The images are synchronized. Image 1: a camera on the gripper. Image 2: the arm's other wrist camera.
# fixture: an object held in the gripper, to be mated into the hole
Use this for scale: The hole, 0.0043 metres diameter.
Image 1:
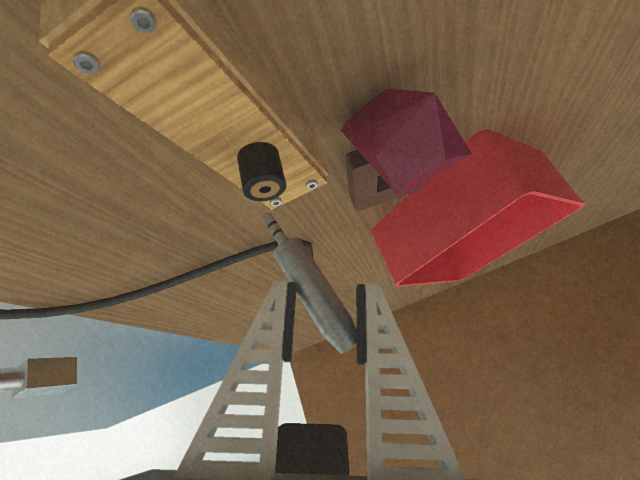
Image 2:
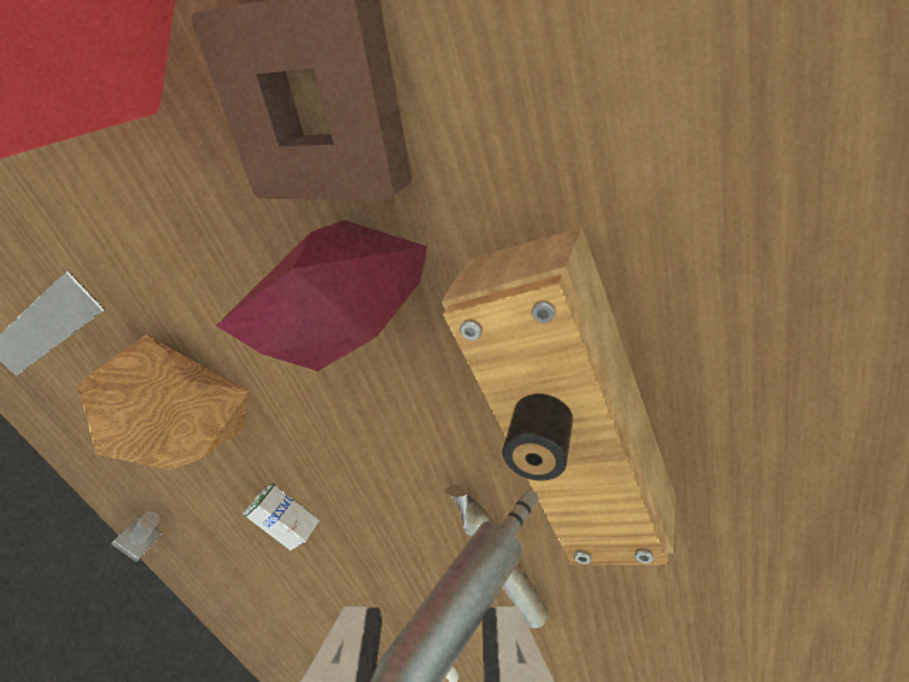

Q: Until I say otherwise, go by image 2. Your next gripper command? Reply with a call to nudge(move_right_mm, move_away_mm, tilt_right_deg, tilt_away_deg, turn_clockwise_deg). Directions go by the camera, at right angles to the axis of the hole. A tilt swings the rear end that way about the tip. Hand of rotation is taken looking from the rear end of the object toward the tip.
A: nudge(-1.4, 0.1, 18, 0, 0)

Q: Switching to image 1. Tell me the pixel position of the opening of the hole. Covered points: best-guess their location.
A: (265, 189)

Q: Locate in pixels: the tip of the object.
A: (266, 214)

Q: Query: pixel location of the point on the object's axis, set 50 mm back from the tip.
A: (348, 344)

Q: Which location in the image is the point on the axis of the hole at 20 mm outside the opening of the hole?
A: (275, 239)

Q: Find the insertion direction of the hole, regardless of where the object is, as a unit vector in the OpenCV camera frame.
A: [-0.24, -0.87, 0.43]

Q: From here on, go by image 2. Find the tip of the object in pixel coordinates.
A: (532, 494)

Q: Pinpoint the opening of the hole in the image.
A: (533, 459)

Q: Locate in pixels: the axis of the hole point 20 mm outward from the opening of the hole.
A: (518, 531)

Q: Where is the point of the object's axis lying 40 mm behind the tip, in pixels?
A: (420, 657)

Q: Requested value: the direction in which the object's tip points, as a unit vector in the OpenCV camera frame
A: [0.56, -0.45, 0.69]

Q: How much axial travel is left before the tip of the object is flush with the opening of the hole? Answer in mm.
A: 10.1 mm

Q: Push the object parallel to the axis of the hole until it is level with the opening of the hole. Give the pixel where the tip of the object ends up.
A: (539, 460)

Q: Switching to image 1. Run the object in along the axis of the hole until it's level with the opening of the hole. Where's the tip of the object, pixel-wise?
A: (261, 190)

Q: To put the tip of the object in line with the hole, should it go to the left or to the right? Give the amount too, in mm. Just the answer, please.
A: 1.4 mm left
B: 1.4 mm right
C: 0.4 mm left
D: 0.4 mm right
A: B

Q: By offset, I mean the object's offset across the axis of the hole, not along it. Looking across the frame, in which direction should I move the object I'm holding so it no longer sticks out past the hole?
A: To the right.
